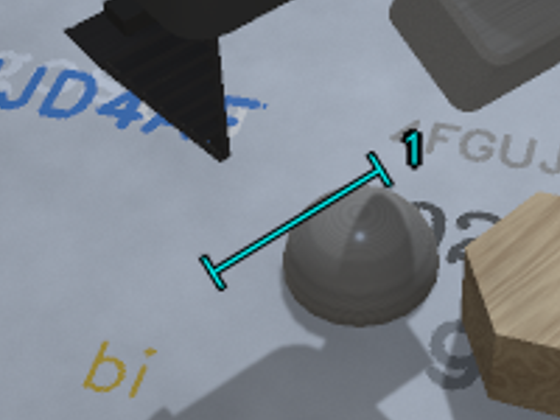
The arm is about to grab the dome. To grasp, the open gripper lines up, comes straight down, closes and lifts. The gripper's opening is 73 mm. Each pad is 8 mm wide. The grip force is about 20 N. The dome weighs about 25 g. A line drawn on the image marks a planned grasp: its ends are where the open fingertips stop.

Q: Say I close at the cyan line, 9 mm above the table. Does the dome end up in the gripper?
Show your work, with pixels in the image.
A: Open fingertips: (212, 272) and (379, 169)
Way in: clear.
The fingers overlap it by 10 mm from their tips.
They only catch its edge, so the first finger pushes it aside.
Answer: No
